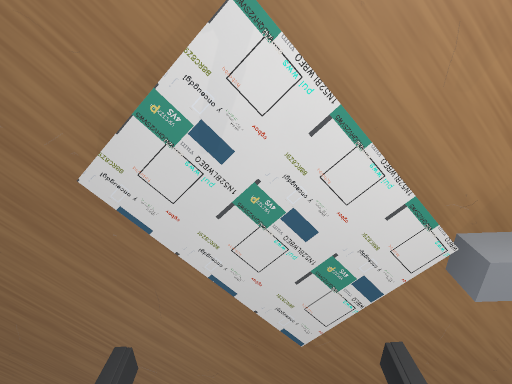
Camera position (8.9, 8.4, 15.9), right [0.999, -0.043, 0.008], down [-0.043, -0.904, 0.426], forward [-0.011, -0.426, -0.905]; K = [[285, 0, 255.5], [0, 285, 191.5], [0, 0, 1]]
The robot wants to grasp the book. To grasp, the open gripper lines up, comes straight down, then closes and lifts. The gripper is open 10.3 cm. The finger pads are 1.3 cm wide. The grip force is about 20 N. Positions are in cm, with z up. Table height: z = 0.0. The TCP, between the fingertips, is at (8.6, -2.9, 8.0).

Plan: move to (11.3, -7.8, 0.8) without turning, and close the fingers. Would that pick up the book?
No

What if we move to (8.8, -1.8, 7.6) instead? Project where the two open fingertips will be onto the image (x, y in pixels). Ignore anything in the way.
(138, 329) and (385, 324)

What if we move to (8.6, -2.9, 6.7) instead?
(146, 329) and (370, 325)

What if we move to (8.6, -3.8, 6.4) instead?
(152, 339) and (365, 335)

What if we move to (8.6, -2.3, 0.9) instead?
(175, 244) and (337, 241)

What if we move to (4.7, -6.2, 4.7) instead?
(101, 342) and (280, 339)

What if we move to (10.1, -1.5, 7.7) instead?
(168, 324) and (420, 320)
